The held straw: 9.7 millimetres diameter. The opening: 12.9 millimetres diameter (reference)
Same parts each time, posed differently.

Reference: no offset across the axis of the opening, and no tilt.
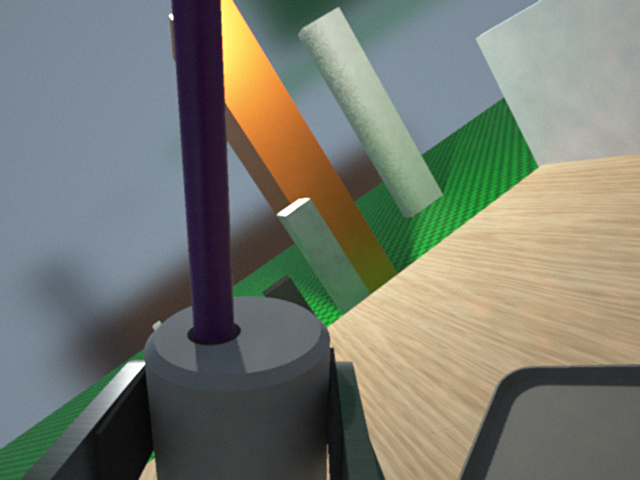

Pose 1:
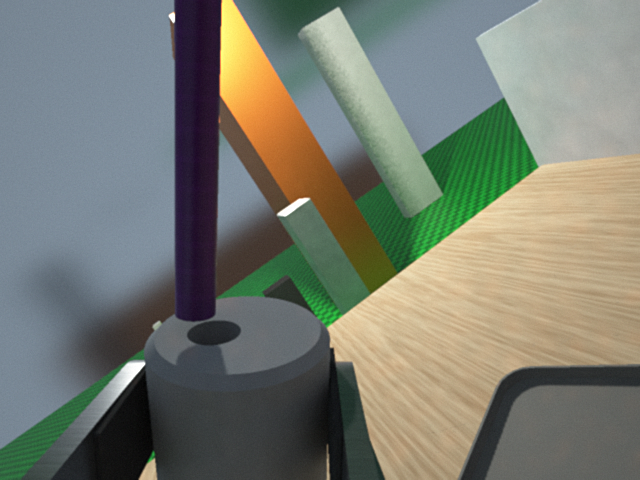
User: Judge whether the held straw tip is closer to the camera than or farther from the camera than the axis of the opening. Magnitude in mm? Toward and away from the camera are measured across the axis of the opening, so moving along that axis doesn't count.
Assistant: farther, 3.0 mm
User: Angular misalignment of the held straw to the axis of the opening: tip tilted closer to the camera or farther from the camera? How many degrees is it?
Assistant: closer, 1.5 deg
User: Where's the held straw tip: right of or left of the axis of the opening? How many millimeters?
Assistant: left, 4.2 mm
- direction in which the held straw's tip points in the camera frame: [-0.07, 0.97, 0.24]

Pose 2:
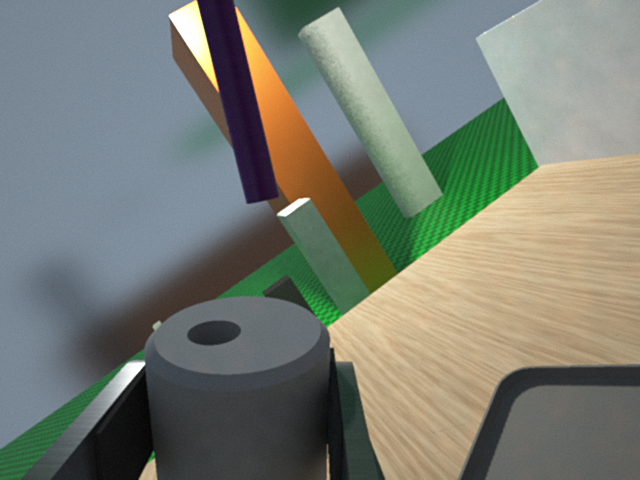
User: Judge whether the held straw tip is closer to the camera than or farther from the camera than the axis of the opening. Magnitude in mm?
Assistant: farther, 25.0 mm
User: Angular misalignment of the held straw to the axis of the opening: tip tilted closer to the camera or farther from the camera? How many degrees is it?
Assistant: closer, 8.6 deg
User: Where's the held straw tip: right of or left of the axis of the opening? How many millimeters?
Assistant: right, 13.8 mm
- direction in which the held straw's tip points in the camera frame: [0.21, 0.96, 0.17]

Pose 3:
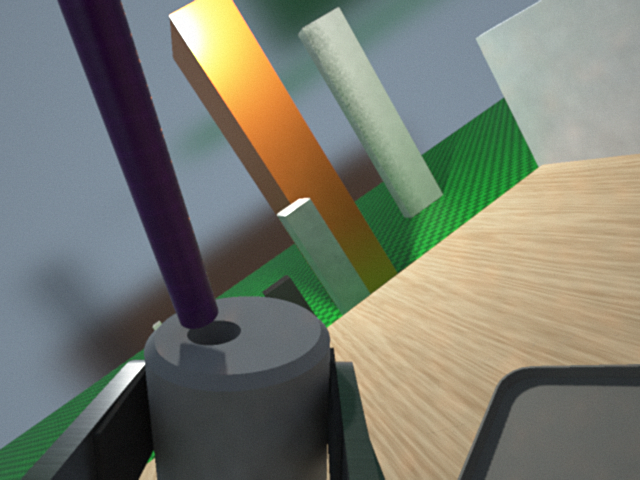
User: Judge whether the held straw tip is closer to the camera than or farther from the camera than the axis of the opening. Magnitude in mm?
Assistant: farther, 3.3 mm
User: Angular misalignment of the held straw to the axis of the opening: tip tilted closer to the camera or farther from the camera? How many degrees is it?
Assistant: farther, 12.8 deg
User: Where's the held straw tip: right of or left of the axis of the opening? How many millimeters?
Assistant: left, 3.4 mm
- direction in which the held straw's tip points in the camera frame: [0.13, 0.84, 0.52]

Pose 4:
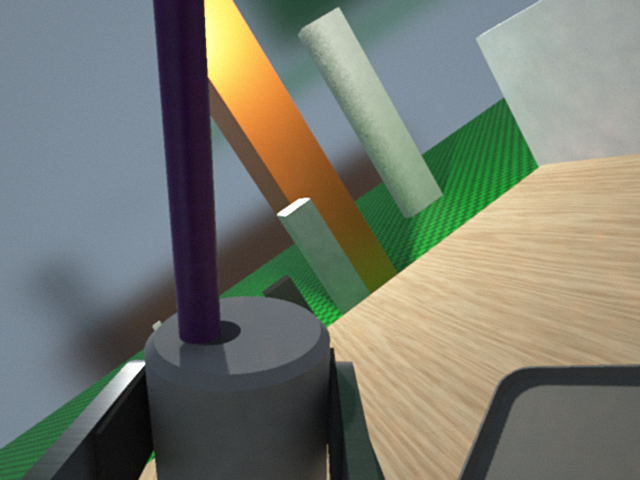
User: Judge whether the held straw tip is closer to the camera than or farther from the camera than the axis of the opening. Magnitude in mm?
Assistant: closer, 2.5 mm
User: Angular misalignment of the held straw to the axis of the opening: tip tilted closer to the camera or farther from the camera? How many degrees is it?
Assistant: 0.0 deg
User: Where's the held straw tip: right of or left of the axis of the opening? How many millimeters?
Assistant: left, 3.3 mm
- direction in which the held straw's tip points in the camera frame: [-0.02, 0.96, 0.28]

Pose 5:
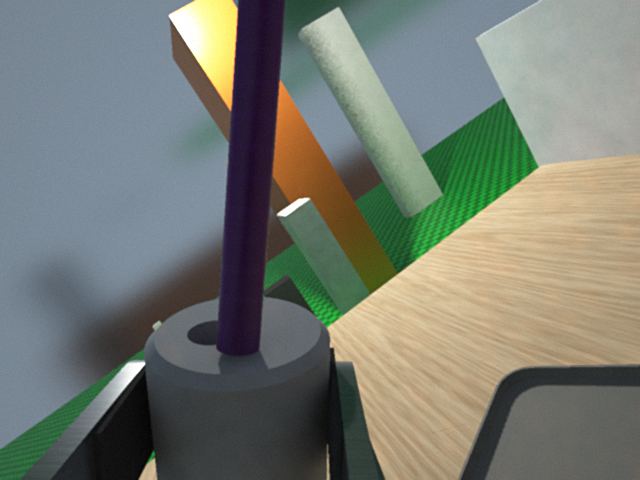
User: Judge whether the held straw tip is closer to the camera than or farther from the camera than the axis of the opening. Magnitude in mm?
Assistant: closer, 10.3 mm
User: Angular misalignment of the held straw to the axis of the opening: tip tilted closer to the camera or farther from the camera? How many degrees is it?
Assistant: closer, 8.0 deg
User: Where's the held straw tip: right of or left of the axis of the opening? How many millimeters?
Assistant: right, 5.3 mm
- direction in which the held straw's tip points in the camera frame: [-0.09, 0.99, 0.13]

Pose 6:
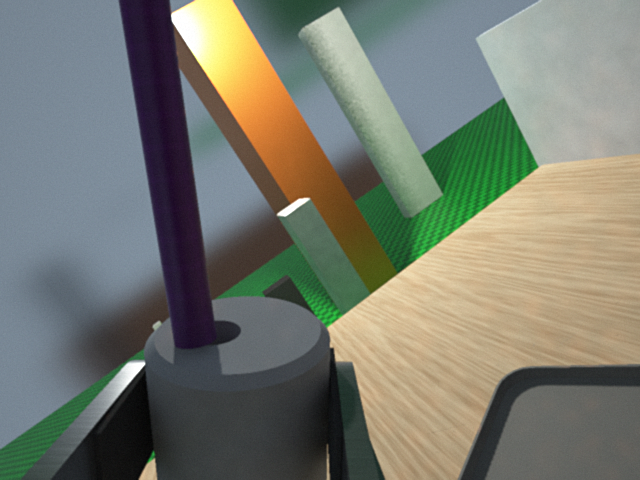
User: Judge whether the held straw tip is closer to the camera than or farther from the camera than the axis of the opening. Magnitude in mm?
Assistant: closer, 4.2 mm
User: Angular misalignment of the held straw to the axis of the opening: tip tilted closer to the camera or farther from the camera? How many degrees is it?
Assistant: closer, 5.2 deg
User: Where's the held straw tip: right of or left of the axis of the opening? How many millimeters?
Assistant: left, 4.4 mm
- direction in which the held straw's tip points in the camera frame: [0.08, 0.97, 0.21]
